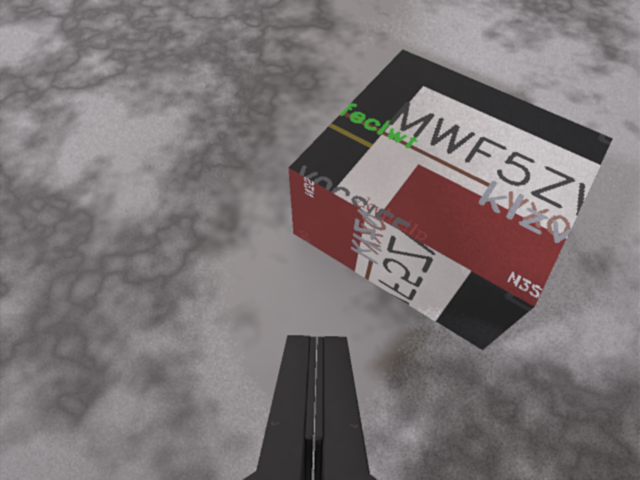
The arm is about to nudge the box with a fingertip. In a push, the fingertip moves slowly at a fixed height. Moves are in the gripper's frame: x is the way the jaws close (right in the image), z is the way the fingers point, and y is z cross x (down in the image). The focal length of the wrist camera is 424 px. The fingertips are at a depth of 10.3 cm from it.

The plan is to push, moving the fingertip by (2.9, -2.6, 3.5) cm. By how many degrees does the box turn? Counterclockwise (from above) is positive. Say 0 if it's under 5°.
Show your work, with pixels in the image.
The push goes from (316, 359) to (418, 215).
In the image, it goes mostly up.
The center of mass is at (440, 190). Projected to the push's height, it's at (446, 174).
The push's line passes through the center of mass.
Pushing up, through the center of mass, slides it with almost no turn.
Answer: 0
